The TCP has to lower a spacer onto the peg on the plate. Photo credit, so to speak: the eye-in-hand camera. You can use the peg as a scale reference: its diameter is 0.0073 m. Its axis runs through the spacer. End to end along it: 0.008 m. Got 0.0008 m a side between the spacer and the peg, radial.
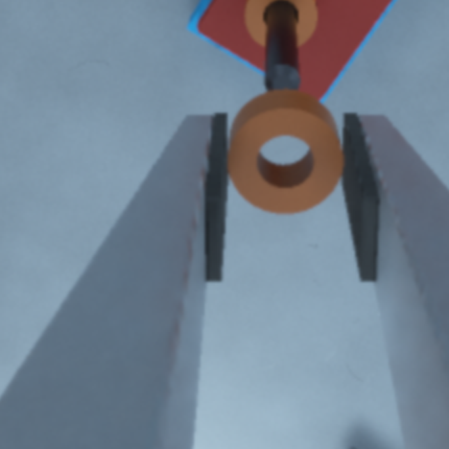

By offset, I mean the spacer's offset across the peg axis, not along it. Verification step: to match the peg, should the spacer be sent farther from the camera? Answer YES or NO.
YES
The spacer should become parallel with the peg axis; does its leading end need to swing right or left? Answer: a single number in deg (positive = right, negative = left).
1
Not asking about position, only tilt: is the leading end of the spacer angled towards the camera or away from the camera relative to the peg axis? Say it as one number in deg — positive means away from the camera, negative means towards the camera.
0
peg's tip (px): x=282, y=84
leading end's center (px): x=283, y=139
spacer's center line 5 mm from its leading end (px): x=284, y=153
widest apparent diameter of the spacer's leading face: 110 px
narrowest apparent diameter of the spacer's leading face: 100 px
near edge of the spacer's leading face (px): x=283, y=88
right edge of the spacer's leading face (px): x=338, y=138
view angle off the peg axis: 22 deg
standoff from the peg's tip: 30.6 mm
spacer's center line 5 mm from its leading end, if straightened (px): x=284, y=153
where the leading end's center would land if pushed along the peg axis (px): x=282, y=72
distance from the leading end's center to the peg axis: 2.6 mm
